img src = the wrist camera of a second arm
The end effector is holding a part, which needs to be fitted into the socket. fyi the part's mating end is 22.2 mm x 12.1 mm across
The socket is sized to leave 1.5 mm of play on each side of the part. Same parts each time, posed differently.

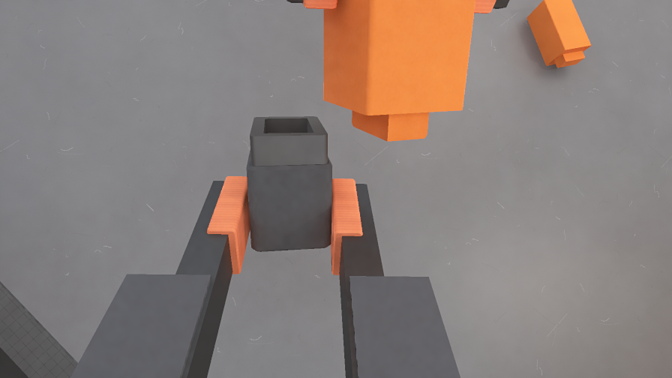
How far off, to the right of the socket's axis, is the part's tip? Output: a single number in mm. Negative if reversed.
30.4

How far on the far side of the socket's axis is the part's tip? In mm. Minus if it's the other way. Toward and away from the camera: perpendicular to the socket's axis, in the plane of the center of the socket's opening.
-16.7

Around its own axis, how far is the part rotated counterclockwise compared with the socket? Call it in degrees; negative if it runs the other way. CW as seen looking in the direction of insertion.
14

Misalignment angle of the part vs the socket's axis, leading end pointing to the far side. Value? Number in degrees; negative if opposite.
0

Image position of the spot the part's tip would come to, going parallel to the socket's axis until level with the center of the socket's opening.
(386, 137)

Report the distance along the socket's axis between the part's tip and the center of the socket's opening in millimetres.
1.5 mm

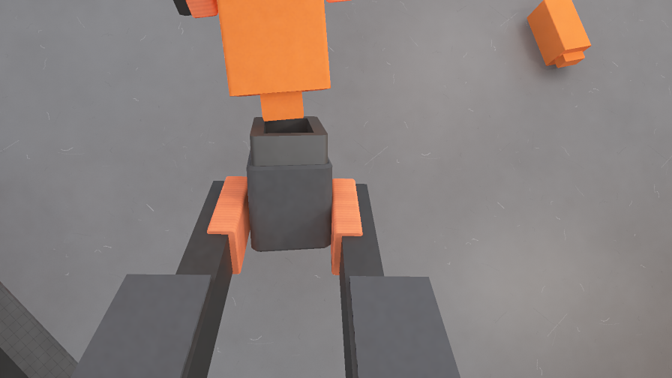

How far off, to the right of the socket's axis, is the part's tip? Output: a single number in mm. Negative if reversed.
-1.2

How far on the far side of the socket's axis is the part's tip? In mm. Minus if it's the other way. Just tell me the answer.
-2.1

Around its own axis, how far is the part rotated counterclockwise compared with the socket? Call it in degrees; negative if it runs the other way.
-1

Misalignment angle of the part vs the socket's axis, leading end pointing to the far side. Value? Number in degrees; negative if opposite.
-7

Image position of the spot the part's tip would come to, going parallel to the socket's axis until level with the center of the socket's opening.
(283, 126)

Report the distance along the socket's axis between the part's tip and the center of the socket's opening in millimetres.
2.7 mm

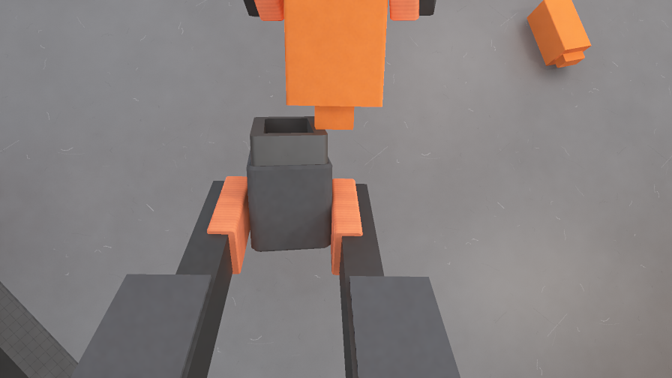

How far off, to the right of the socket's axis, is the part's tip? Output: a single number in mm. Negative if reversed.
15.7

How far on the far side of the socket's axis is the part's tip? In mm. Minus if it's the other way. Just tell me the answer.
2.5

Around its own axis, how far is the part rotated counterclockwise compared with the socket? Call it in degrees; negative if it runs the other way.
-10

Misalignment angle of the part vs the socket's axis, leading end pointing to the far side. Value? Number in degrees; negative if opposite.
0

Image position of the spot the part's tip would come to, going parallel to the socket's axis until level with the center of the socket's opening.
(334, 123)

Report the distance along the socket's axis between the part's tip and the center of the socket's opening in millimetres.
0.1 mm

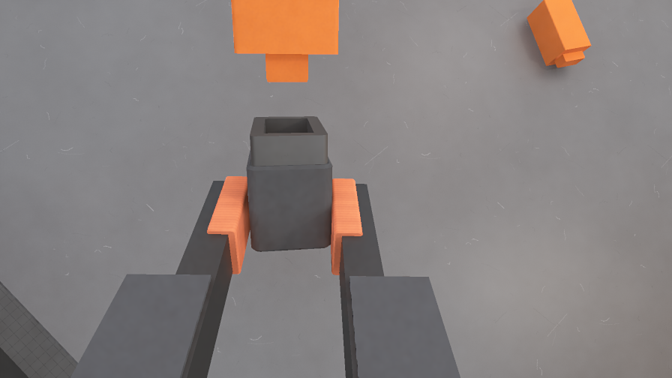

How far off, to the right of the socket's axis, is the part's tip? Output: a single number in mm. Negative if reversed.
0.0

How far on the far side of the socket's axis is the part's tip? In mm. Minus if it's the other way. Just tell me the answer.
0.0

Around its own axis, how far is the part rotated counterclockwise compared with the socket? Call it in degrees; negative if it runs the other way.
0

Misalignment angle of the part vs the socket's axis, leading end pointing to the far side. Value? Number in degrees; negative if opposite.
0

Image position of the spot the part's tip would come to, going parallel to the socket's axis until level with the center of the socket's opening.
(287, 125)

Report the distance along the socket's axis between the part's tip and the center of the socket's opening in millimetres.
14.6 mm

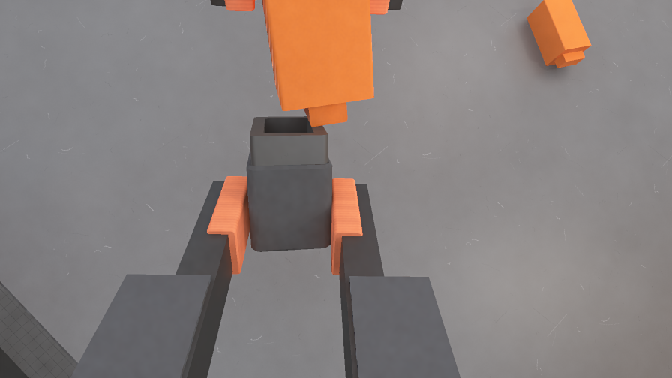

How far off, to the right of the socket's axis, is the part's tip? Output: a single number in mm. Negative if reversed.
12.1

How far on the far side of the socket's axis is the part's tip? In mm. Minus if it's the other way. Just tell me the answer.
6.7

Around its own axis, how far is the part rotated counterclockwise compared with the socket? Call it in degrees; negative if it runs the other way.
3

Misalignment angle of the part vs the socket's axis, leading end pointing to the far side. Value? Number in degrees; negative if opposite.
9

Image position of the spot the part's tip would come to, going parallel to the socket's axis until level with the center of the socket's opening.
(323, 121)

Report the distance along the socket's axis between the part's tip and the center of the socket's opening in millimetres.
2.4 mm

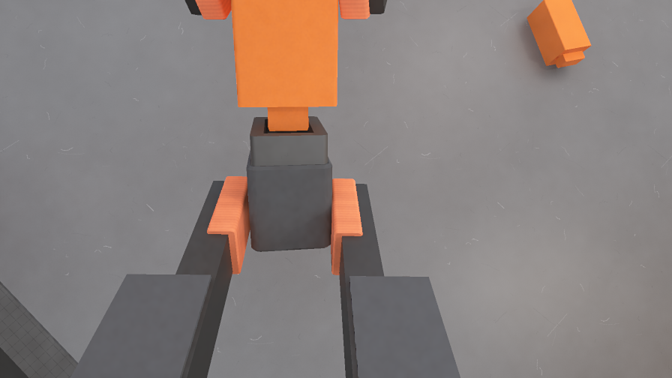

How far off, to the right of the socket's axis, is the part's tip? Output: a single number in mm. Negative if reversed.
0.0

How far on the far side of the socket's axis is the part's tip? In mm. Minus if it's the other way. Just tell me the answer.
0.4

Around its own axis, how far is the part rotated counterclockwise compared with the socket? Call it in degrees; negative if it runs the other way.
0

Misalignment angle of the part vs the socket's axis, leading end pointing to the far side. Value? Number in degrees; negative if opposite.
0

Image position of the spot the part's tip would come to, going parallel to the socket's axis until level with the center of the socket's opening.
(287, 124)

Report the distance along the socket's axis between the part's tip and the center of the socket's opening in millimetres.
0.2 mm

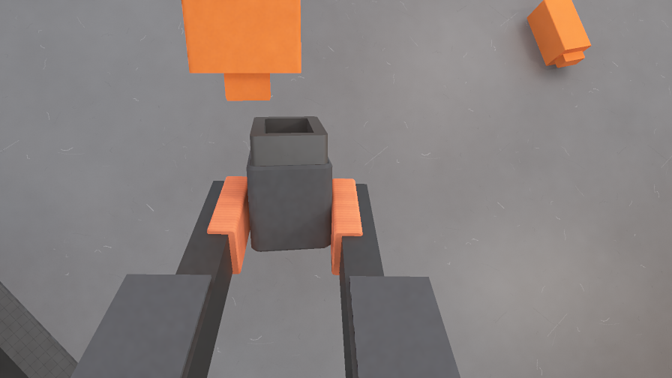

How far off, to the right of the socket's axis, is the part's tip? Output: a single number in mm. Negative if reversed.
-11.3

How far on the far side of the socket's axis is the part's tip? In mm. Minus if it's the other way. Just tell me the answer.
-6.6

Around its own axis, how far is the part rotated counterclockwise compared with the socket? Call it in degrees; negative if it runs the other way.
1

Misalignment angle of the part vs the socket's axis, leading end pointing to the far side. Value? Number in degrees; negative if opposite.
3

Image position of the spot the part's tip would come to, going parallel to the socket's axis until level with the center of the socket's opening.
(251, 129)

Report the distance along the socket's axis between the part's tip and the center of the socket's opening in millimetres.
10.7 mm
